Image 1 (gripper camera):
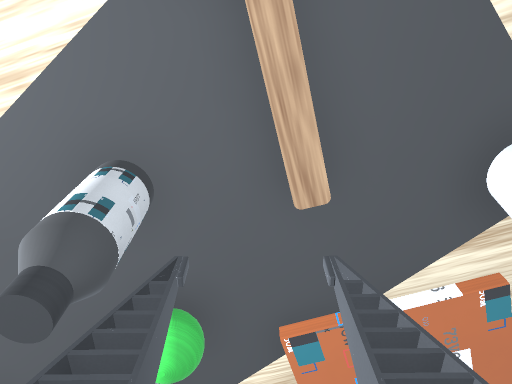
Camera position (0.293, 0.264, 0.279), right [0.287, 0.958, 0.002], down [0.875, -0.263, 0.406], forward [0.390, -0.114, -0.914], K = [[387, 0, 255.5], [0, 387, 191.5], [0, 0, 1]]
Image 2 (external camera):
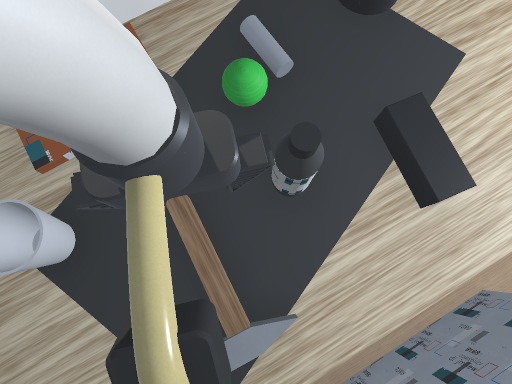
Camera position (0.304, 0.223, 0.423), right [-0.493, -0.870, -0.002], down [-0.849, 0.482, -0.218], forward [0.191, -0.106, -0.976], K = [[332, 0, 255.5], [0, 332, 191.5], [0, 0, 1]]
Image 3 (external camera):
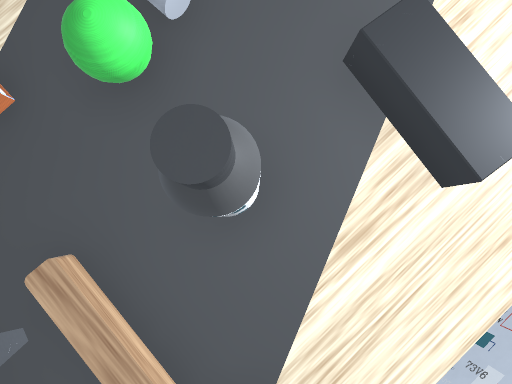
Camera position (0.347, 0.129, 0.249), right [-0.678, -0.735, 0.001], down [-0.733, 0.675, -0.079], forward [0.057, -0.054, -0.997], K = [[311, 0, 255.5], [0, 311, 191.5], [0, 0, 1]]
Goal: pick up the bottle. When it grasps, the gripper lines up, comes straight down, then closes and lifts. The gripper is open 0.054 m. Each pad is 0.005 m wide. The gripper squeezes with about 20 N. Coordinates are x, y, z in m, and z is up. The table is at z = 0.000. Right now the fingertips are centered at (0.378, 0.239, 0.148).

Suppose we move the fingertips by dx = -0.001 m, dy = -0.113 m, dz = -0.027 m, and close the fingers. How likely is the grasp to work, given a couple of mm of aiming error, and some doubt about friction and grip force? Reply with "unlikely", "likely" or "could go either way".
likely
